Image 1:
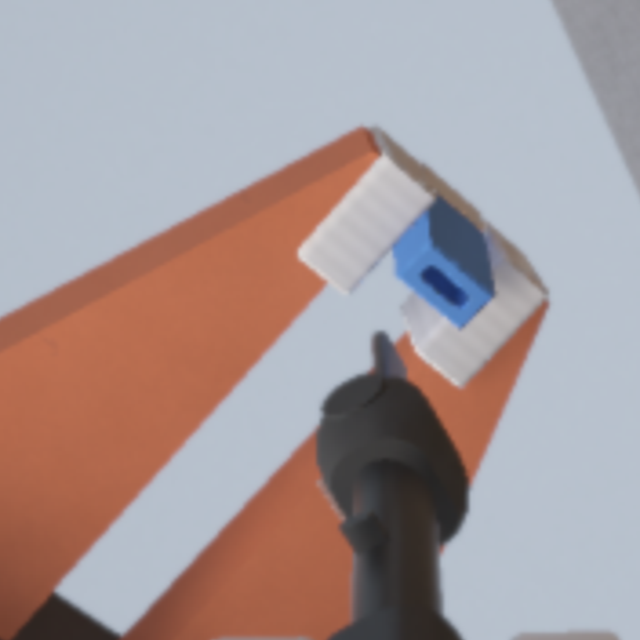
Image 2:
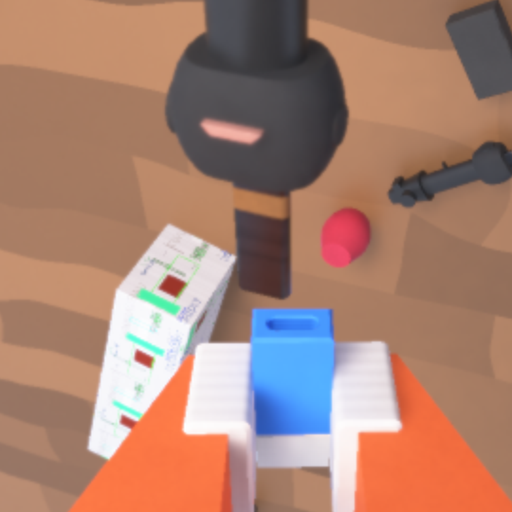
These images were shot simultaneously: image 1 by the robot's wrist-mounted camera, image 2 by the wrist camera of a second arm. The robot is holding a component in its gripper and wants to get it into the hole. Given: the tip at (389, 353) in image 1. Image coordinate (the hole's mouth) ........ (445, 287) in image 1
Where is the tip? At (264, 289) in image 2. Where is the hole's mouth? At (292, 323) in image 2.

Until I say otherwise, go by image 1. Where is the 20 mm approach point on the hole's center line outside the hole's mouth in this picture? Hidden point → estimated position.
(456, 379)
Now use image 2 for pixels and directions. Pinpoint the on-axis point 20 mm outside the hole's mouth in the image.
(292, 180)
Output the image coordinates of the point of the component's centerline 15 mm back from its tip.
(260, 167)
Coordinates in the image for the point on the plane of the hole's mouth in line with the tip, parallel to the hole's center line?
(266, 360)
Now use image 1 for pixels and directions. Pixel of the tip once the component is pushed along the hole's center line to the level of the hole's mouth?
(388, 307)
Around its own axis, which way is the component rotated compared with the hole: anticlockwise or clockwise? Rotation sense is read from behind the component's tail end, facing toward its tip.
clockwise
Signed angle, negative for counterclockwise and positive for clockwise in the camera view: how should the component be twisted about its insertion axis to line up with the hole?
-20.2°
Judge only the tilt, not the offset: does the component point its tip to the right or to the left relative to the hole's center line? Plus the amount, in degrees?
0.0 degrees
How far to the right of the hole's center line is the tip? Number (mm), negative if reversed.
-6
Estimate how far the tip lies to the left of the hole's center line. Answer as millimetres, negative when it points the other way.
6
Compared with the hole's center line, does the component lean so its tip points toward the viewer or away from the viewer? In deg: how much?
0.0 degrees
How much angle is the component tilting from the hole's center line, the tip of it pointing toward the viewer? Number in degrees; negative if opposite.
0.0
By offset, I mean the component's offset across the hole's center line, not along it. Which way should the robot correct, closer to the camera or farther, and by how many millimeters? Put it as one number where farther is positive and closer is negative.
-2 mm
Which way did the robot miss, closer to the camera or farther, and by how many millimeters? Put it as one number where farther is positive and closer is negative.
+2 mm
